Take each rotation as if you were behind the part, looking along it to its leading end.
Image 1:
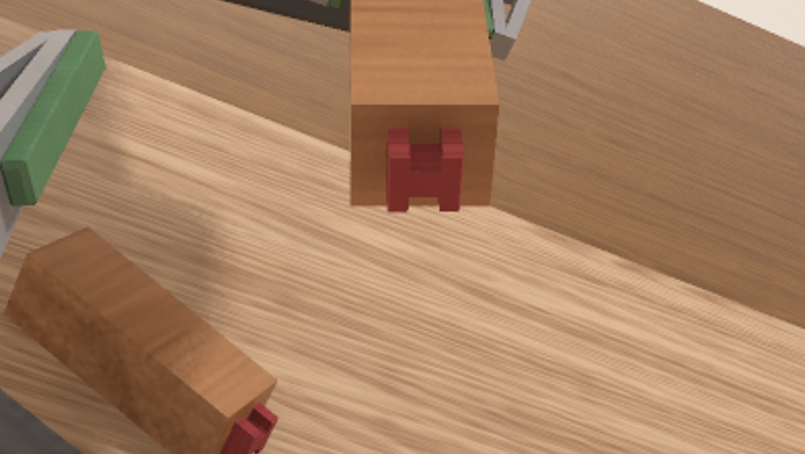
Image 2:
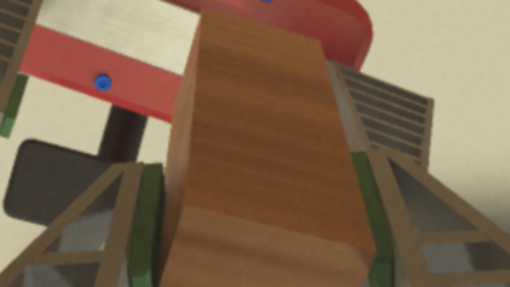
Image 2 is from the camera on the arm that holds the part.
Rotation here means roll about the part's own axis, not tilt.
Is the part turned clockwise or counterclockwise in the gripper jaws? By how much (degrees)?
Clockwise, 20°
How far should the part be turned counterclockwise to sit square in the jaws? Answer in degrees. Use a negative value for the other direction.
20
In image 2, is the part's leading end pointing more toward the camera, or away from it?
Away
